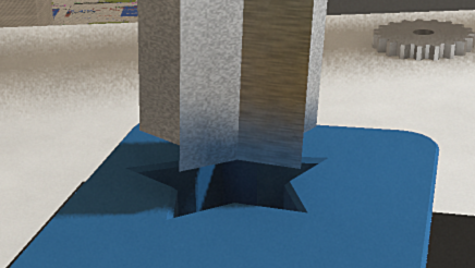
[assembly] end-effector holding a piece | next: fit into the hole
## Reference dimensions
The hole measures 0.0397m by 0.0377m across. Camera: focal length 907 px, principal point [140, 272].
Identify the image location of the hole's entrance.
[229, 176]
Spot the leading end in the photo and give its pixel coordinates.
[231, 138]
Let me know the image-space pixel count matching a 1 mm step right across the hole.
4.8
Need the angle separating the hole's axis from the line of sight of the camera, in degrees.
66°
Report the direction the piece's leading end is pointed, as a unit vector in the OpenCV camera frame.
[0.02, 0.87, 0.50]
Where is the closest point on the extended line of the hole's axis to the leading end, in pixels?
[228, 139]
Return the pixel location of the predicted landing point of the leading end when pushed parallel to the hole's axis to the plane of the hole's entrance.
[231, 175]
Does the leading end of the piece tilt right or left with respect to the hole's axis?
Left
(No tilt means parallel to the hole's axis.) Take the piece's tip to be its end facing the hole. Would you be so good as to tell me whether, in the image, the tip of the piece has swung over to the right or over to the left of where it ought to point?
It has swung 2° over to the left.
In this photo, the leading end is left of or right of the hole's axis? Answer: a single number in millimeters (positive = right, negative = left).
0.5
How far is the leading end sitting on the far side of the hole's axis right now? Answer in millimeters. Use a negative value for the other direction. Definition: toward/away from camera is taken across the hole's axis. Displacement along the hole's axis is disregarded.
0.2
